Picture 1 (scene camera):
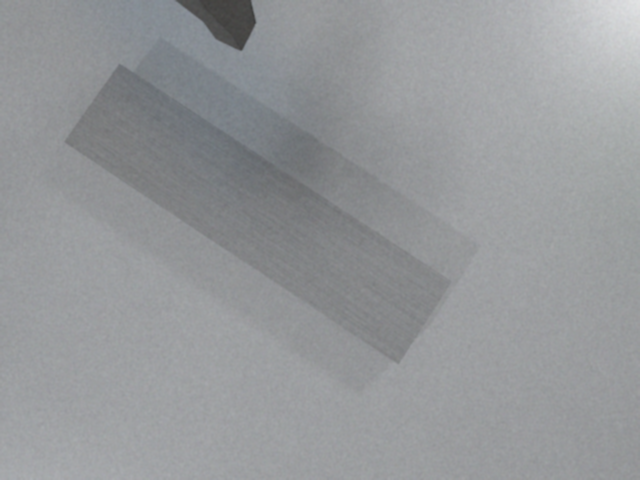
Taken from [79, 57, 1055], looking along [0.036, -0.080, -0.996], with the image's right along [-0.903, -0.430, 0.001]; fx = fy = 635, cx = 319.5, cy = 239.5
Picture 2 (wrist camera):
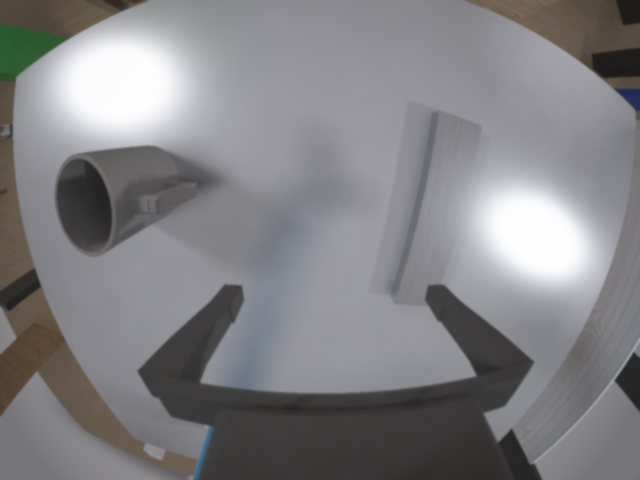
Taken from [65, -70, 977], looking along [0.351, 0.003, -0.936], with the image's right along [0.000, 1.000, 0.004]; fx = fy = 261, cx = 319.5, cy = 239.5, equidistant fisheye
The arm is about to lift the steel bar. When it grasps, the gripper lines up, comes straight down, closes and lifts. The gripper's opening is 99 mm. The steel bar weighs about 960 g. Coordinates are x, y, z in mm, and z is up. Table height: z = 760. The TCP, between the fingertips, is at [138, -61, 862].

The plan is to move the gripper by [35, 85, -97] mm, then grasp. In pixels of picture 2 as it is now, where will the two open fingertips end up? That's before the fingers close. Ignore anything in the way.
[367, 268] and [461, 267]

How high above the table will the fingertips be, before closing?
6 mm

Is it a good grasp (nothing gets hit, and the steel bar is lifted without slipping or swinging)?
No

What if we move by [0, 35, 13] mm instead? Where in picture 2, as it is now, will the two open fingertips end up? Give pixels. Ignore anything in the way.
[308, 308] and [488, 299]

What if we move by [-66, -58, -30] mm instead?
[160, 168] and [319, 159]

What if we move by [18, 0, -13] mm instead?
[253, 305] and [414, 305]

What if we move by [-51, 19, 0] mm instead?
[272, 195] and [473, 201]
